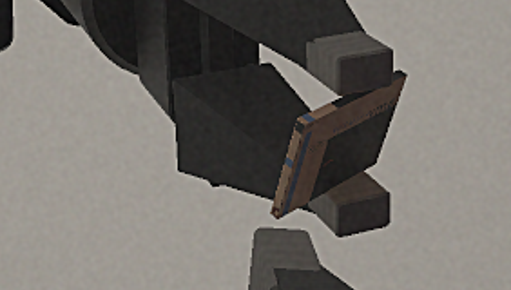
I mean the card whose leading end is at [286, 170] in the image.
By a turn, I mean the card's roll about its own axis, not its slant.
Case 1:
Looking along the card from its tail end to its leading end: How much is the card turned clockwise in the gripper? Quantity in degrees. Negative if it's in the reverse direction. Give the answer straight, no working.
-18
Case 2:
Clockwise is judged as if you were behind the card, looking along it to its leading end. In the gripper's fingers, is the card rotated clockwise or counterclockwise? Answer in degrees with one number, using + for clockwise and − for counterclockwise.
-18
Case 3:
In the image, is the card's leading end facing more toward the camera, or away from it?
Toward
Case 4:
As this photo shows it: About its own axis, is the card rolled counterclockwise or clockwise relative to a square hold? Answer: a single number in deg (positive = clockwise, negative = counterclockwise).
18
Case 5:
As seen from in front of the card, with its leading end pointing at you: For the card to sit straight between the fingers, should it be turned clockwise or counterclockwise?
Counterclockwise
